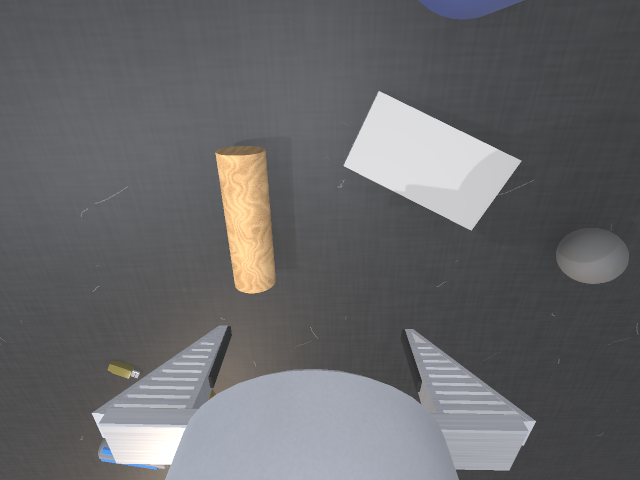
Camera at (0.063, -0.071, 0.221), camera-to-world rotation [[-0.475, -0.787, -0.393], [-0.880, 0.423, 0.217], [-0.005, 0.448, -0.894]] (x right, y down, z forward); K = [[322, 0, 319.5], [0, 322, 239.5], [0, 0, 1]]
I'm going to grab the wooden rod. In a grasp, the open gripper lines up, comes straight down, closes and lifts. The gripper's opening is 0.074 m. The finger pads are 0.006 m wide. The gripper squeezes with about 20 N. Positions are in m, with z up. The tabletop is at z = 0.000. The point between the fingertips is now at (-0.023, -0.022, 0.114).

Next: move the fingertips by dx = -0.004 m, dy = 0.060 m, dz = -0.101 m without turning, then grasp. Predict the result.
It's held firmly, and lifts cleanly.

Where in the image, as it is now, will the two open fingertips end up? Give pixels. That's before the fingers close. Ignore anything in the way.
(202, 269) and (299, 271)

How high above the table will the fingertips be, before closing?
0.013 m

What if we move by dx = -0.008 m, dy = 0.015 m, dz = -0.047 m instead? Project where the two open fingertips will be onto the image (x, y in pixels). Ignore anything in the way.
(238, 292) and (364, 295)

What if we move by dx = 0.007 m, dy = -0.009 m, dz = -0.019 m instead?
(247, 284) and (403, 287)

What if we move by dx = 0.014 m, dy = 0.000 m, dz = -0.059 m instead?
(243, 243) and (370, 246)
